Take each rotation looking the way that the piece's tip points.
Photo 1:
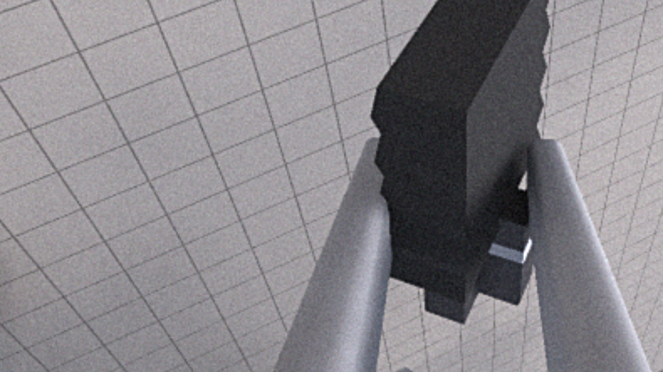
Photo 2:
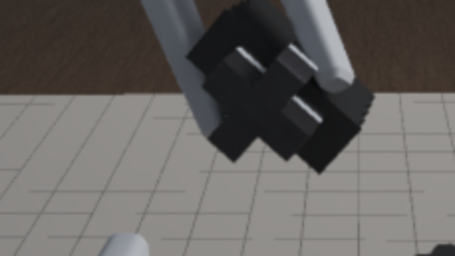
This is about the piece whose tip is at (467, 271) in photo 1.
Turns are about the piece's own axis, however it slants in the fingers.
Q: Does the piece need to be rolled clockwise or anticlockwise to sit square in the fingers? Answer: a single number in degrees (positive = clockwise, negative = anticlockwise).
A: -21
